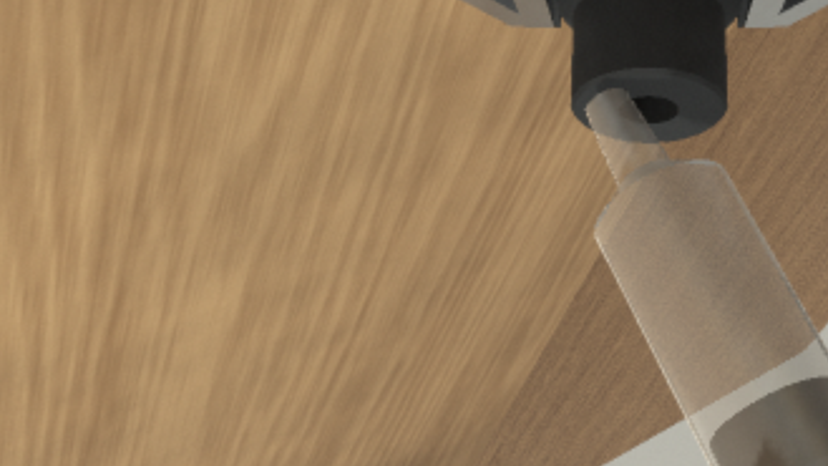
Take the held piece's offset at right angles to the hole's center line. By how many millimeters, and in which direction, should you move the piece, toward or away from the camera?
4.2 mm away from the camera
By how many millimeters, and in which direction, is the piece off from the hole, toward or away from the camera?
4.2 mm toward the camera
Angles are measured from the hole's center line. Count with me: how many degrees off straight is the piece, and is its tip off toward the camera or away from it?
6.6 degrees, away from the camera.
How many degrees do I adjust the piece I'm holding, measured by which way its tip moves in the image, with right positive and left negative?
24.6°
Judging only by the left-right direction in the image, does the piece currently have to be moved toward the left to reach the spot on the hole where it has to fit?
No
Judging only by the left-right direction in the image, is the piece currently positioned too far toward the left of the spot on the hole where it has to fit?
Yes
